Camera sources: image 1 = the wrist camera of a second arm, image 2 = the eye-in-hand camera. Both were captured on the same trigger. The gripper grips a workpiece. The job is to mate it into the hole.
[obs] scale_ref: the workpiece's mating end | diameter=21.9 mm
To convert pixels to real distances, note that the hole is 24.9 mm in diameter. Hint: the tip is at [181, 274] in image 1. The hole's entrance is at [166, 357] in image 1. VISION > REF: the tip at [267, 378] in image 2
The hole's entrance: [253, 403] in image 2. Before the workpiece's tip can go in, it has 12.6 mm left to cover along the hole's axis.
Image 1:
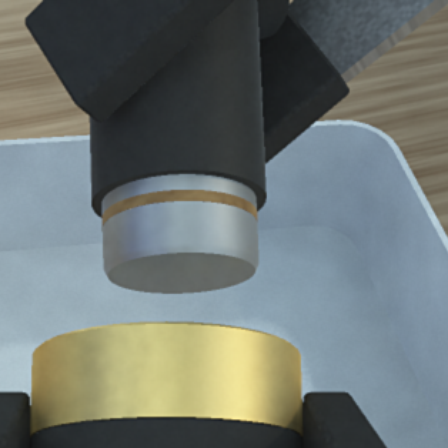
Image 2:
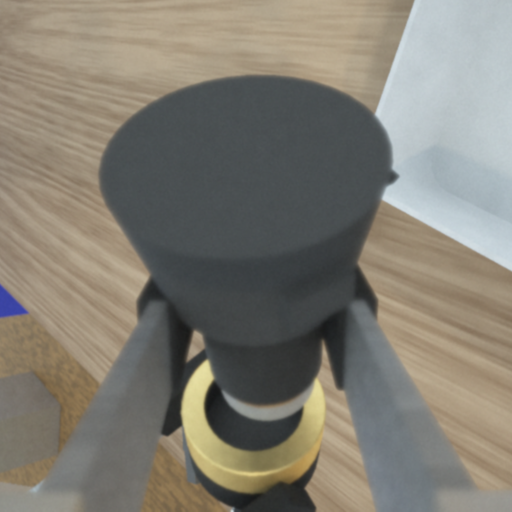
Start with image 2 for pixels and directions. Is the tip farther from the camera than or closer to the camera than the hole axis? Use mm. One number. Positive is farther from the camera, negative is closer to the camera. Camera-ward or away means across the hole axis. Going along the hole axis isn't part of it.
-1
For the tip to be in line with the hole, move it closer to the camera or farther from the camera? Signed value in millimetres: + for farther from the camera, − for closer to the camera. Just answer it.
1
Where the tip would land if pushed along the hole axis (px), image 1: [181, 362]
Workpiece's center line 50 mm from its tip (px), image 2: [251, 225]
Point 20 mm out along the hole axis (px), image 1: [166, 217]
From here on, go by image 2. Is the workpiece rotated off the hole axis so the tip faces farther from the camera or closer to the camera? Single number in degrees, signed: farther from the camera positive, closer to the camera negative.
0
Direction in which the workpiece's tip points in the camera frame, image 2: [0.07, 0.67, 0.74]
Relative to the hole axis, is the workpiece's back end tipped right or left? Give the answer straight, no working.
Left
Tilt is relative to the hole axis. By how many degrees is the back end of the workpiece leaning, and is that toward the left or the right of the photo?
4°, toward the left.
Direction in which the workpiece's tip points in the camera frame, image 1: [0.03, 0.99, -0.12]
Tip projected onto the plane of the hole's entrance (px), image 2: [267, 405]
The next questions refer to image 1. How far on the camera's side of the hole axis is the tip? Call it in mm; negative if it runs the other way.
-3
